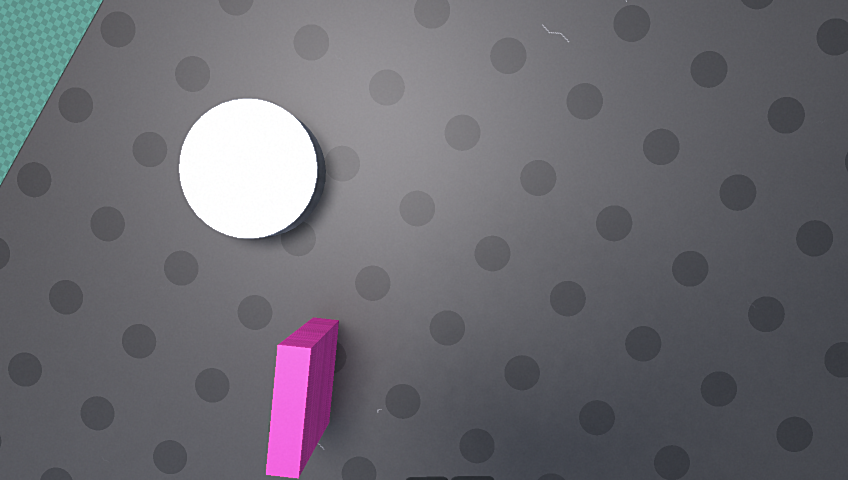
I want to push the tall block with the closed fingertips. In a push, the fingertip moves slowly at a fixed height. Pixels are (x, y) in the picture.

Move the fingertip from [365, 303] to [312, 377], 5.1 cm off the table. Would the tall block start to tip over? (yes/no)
yes
